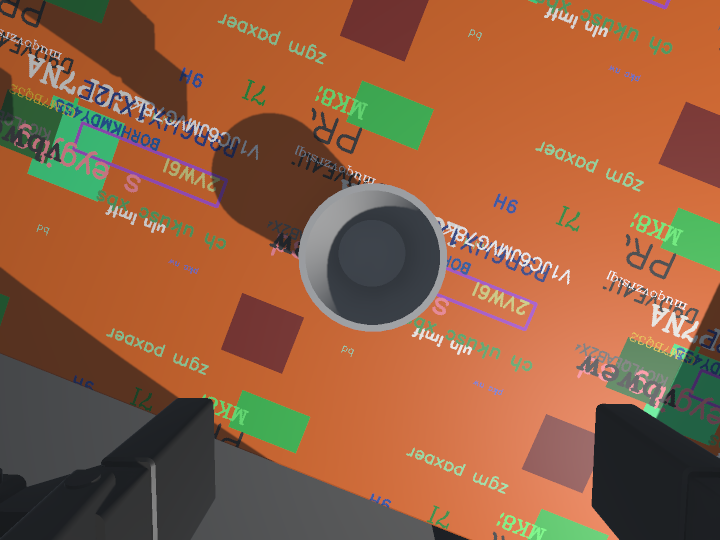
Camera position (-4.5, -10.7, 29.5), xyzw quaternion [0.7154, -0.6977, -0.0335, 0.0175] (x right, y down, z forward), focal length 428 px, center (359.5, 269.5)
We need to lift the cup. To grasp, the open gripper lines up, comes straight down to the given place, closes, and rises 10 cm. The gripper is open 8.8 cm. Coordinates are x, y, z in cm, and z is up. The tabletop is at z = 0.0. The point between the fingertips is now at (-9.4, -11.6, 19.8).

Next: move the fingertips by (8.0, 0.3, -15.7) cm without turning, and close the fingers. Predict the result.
It slips out as the fingers close.

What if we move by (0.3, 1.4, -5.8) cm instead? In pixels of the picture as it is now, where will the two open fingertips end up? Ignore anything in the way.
(234, 363) and (473, 366)

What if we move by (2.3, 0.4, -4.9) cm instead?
(256, 317) and (511, 319)

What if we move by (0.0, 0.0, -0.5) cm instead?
(222, 440) and (582, 446)

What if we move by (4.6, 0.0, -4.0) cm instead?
(259, 250) and (536, 251)

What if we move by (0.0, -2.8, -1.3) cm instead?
(336, 428) and (672, 434)

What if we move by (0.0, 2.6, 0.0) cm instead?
(106, 446) and (479, 452)
